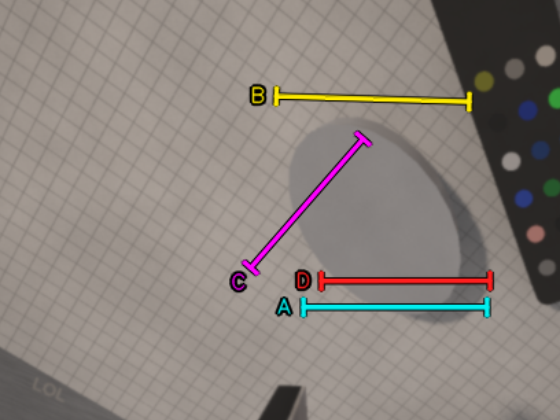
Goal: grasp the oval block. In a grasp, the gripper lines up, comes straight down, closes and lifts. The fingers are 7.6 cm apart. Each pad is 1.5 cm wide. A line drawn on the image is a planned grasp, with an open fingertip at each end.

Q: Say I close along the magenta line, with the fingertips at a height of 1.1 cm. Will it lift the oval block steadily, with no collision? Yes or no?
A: No
